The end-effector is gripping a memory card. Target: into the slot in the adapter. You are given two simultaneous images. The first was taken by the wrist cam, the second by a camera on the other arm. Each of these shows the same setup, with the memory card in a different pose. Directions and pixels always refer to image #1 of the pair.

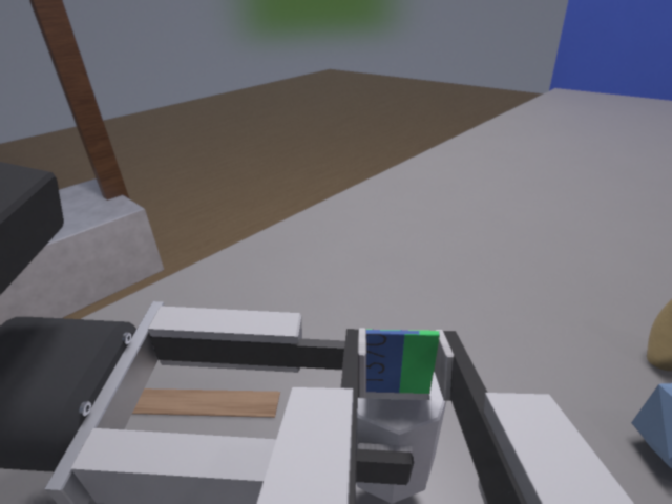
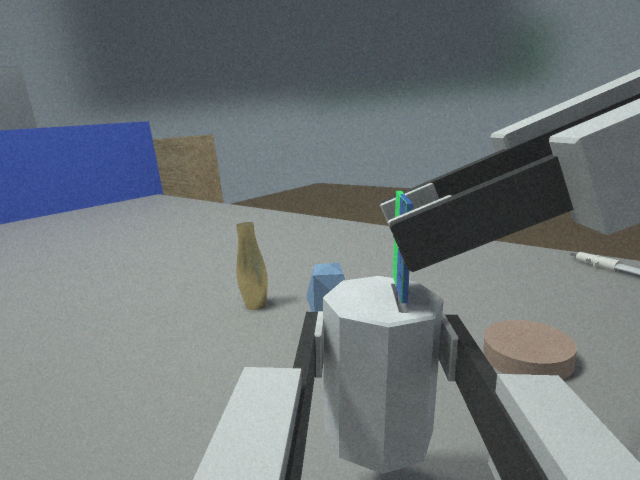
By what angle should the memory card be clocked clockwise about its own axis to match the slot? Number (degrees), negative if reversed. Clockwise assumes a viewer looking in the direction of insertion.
0
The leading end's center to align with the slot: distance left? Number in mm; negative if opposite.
0
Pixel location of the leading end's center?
(397, 390)
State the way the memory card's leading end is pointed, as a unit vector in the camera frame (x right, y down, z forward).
[0.03, 0.80, 0.60]
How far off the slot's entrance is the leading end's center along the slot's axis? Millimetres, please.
3 mm

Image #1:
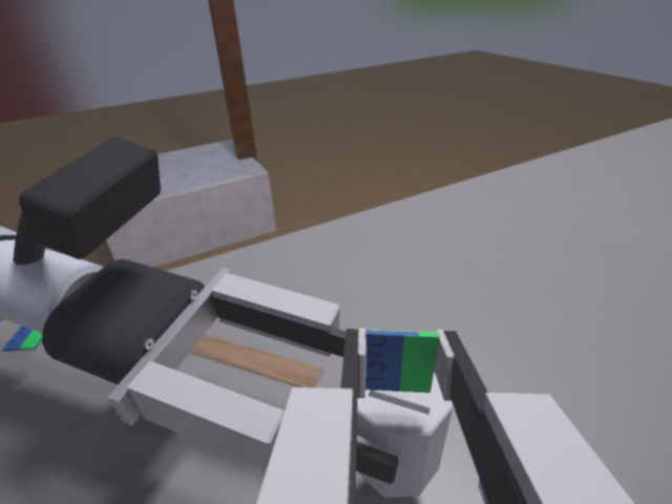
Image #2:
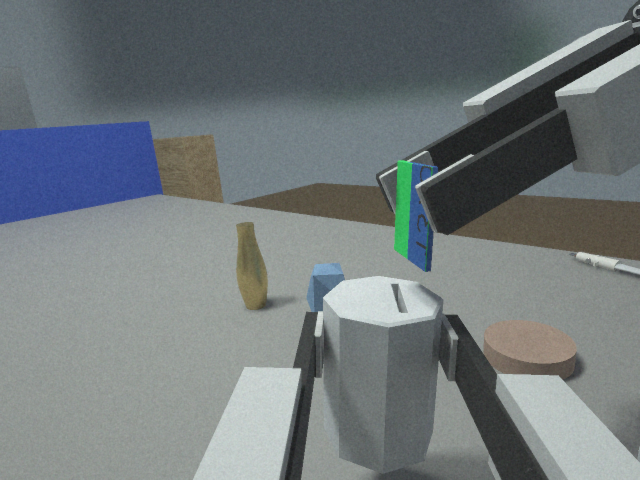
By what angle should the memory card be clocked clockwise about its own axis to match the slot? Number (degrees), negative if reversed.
16
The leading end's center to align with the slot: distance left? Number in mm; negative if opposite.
-1
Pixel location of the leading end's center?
(397, 389)
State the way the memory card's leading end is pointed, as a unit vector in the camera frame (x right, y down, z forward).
[0.05, 0.78, 0.62]
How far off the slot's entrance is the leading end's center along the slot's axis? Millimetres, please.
13 mm

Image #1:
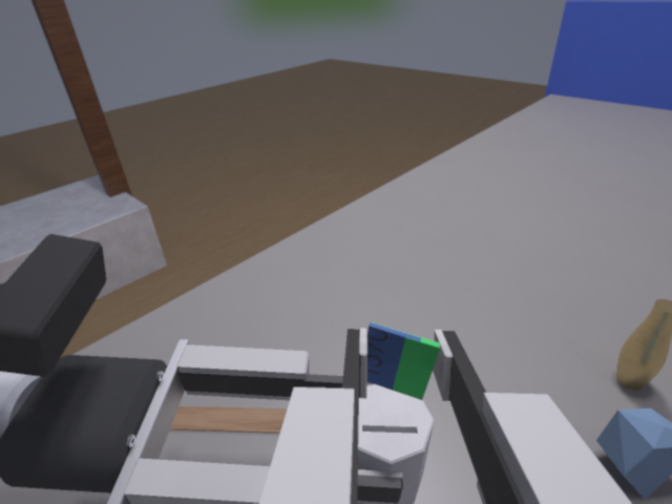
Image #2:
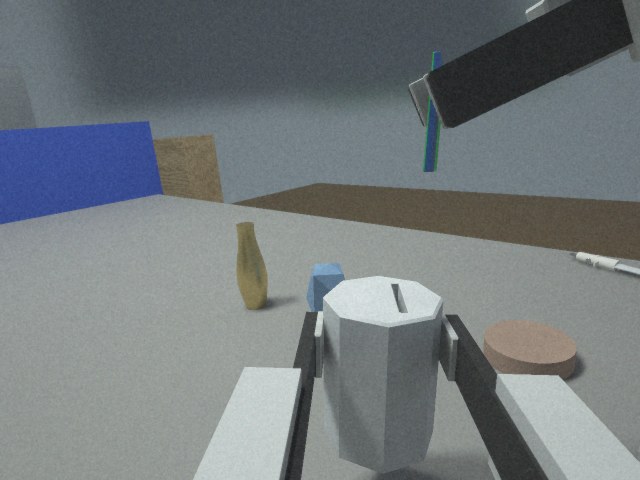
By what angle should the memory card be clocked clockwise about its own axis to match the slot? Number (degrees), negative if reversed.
-16
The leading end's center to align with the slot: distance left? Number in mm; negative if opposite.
-1
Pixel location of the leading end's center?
(391, 387)
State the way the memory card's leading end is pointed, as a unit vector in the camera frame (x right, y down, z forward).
[-0.05, 0.76, 0.65]
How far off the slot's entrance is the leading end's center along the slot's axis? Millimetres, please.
43 mm

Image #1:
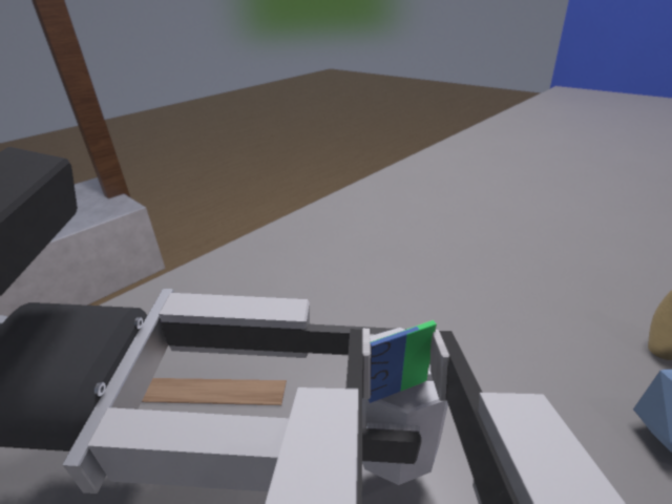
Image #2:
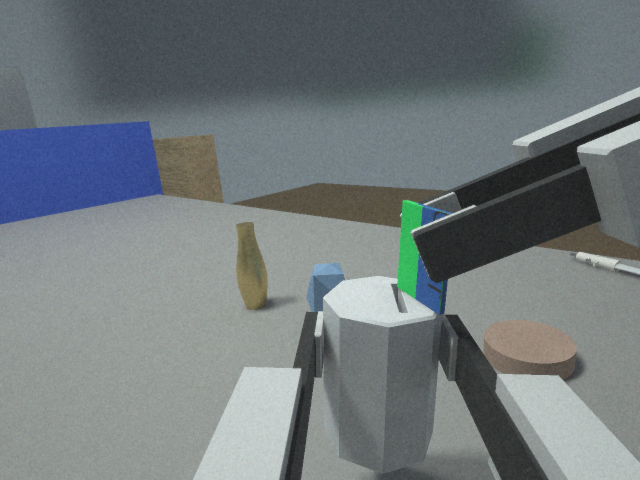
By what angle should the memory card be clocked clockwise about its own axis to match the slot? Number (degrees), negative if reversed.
25
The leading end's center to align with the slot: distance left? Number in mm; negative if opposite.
-2
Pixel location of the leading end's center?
(397, 390)
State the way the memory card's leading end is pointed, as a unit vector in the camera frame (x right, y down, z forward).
[0.03, 0.79, 0.61]
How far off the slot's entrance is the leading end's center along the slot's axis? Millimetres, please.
0 mm

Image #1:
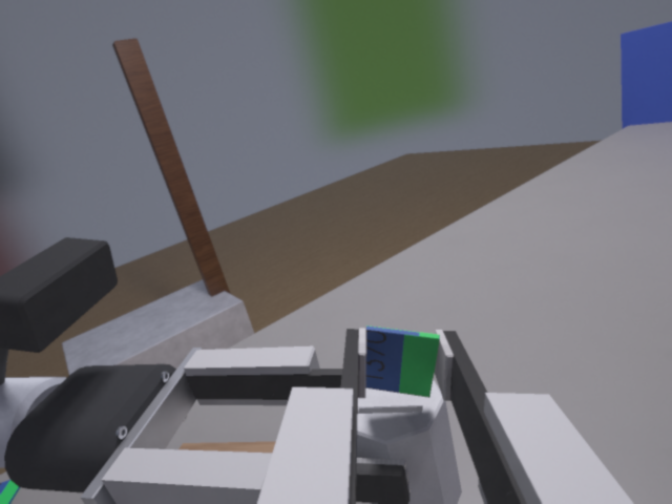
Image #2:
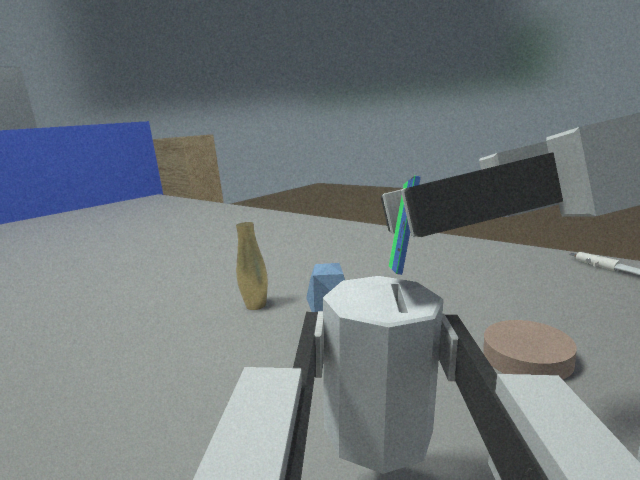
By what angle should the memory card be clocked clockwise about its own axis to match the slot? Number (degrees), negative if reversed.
-2
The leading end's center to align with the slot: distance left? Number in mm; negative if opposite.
4
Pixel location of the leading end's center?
(397, 390)
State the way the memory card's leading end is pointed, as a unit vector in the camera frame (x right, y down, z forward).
[0.03, 0.80, 0.60]
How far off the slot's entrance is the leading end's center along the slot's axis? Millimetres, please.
8 mm
